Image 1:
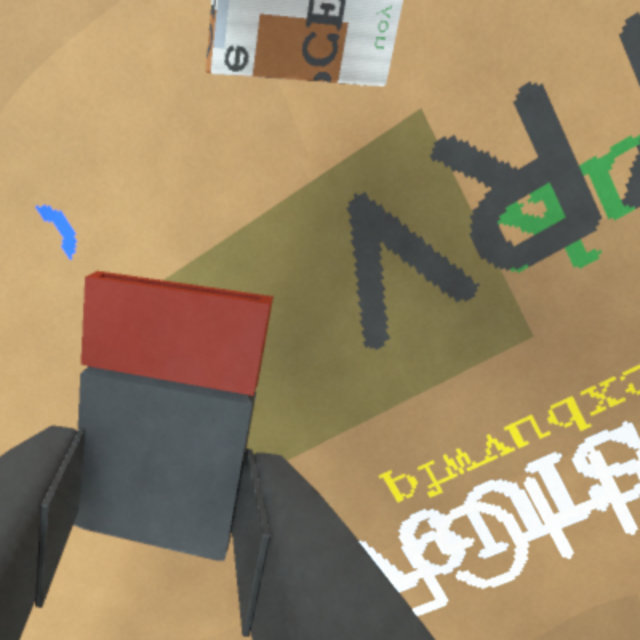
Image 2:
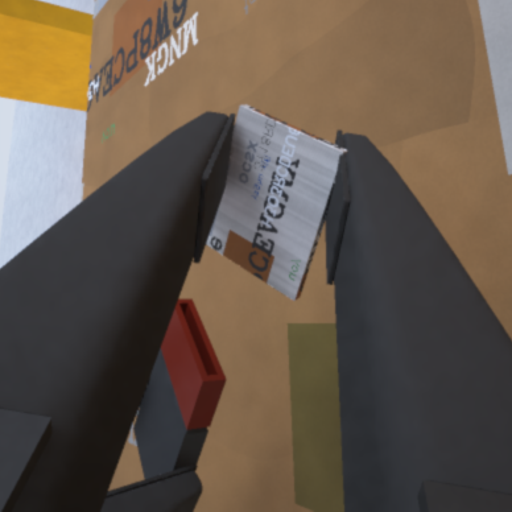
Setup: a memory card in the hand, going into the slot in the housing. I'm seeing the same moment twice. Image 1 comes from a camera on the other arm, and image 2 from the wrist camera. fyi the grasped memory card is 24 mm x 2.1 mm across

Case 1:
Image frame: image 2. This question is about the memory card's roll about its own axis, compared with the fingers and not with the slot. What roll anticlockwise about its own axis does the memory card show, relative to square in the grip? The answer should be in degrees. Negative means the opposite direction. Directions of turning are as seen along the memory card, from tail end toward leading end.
-30.9
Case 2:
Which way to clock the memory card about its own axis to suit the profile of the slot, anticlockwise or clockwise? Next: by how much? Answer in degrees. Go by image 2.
Clockwise, 30.6°
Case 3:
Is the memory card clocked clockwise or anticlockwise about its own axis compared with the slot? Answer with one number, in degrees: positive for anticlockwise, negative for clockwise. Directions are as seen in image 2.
30.6
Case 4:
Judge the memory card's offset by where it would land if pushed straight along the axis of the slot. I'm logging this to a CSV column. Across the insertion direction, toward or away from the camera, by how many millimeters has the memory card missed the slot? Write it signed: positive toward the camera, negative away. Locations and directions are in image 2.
10.3
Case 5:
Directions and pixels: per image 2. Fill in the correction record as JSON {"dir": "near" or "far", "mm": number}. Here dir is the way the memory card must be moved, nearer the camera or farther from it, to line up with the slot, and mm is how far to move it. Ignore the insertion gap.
{"dir": "far", "mm": 10.3}
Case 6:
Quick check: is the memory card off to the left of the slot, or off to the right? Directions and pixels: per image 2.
It's off to the right.
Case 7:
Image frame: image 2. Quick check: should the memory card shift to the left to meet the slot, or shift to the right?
It should shift to the left.
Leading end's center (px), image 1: (297, 79)
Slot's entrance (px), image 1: (178, 286)
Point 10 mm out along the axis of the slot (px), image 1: (186, 215)
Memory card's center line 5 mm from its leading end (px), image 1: (304, 33)
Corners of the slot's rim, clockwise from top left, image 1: (98, 276), (103, 273), (261, 296), (259, 300)
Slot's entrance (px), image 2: (197, 336)
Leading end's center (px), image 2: (249, 269)
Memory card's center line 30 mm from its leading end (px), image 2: (288, 136)
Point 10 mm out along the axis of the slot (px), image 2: (208, 301)
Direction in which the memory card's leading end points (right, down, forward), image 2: [-0.26, 0.92, 0.28]
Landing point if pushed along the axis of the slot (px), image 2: (213, 374)
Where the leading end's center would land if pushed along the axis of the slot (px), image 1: (260, 298)
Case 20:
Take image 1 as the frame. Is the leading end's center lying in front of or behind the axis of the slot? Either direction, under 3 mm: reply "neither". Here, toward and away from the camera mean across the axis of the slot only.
neither
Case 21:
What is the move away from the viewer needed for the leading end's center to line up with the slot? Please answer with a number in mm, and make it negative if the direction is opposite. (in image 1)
1.4
